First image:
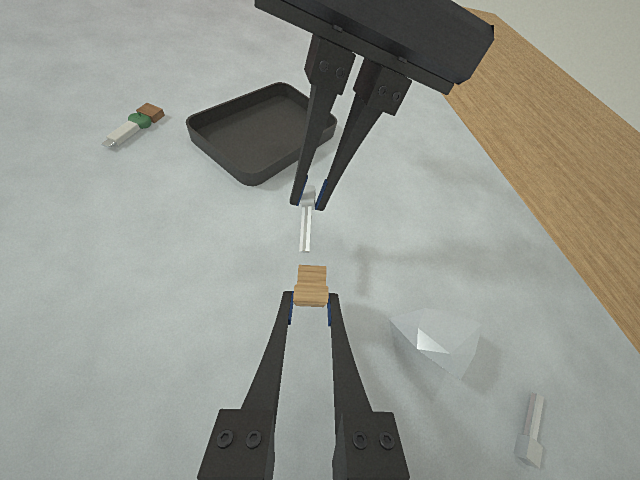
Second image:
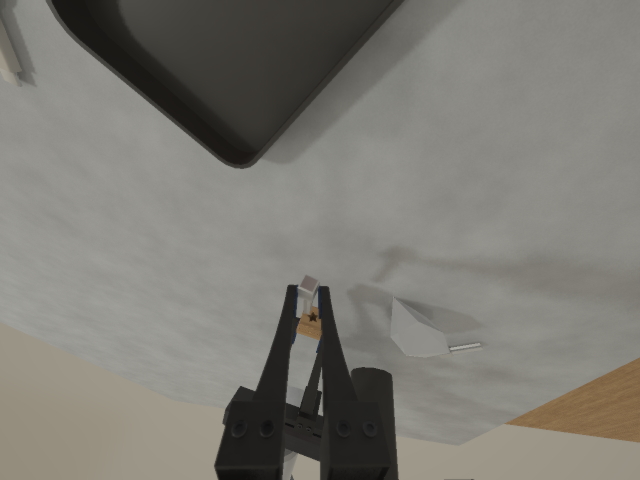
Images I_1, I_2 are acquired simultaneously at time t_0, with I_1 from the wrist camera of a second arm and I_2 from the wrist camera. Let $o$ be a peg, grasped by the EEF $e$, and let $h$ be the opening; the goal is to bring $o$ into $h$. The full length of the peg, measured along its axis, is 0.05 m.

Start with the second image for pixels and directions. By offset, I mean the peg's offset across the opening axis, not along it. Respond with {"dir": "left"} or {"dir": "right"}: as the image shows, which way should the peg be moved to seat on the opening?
{"dir": "right"}
